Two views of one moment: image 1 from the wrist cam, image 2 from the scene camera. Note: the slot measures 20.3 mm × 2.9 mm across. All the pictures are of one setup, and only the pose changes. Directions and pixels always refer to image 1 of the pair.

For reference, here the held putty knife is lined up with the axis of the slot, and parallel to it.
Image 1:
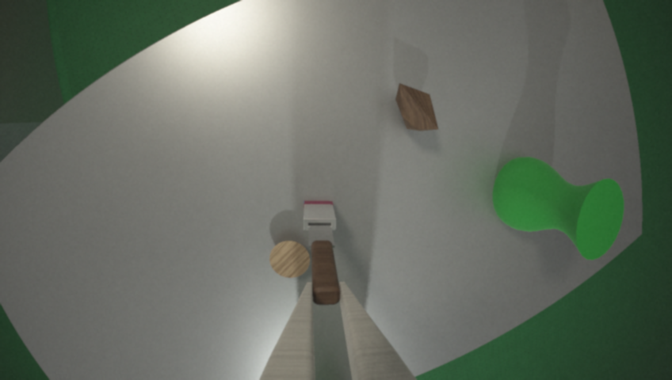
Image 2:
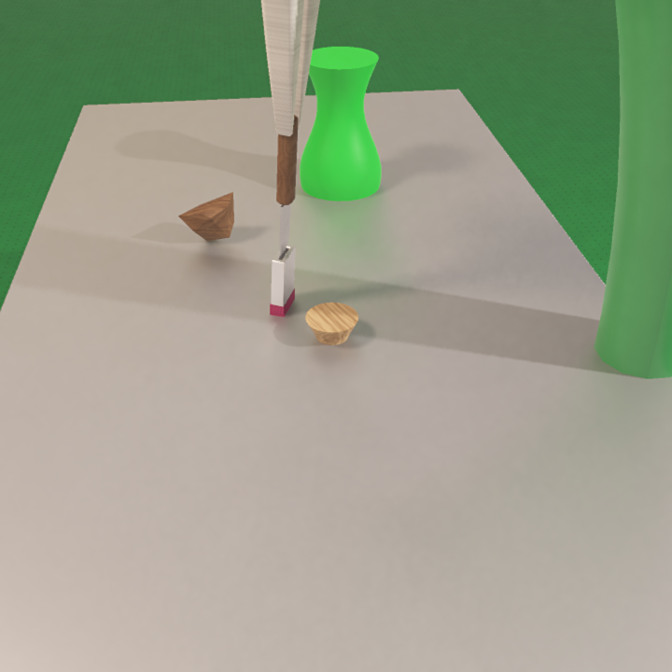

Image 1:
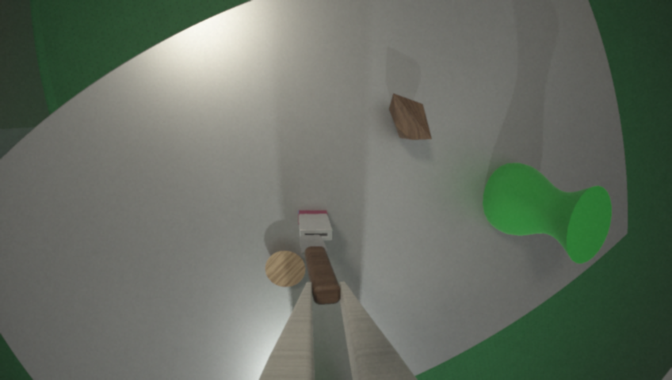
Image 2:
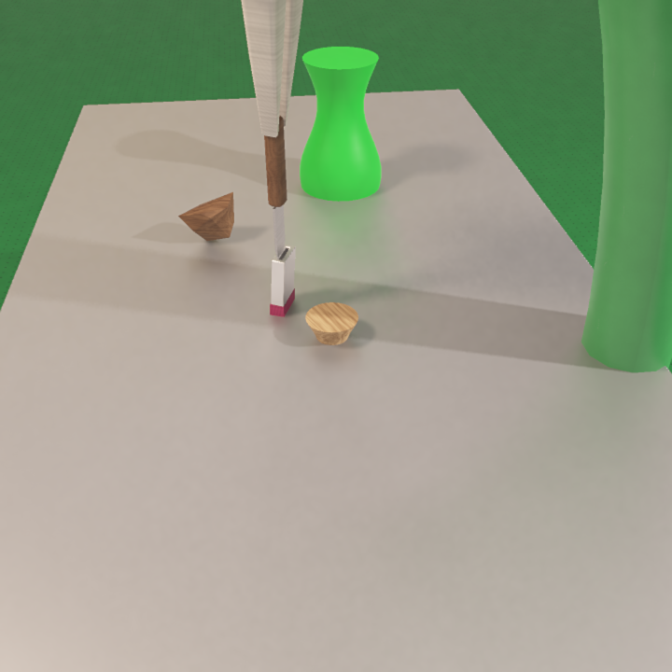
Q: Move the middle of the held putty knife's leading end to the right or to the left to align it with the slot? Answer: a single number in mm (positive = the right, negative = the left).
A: +5.4
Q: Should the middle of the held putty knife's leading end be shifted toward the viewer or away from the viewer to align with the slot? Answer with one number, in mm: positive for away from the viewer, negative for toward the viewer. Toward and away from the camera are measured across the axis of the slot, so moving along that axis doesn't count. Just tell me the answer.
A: +1.9
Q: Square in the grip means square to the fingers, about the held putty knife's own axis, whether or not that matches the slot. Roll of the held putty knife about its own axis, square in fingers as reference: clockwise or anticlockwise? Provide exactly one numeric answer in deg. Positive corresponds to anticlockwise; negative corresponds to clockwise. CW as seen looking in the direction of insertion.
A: 0
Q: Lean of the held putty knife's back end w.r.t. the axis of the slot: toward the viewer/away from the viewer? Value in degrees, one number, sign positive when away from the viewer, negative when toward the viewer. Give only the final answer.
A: -5
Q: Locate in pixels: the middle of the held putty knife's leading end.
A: [310, 235]
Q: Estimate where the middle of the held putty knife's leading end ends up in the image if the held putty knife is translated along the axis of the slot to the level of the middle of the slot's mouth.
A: [309, 234]
